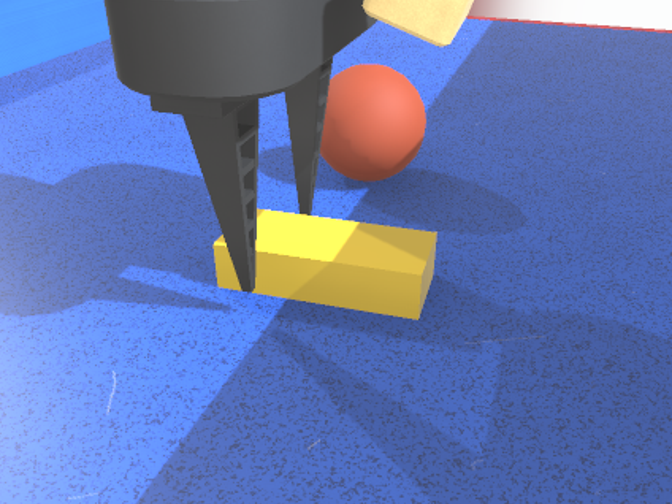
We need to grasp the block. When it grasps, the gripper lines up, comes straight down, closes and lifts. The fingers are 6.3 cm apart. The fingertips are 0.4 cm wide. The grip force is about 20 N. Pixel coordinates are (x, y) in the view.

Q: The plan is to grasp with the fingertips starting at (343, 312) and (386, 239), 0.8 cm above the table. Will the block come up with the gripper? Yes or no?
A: Yes
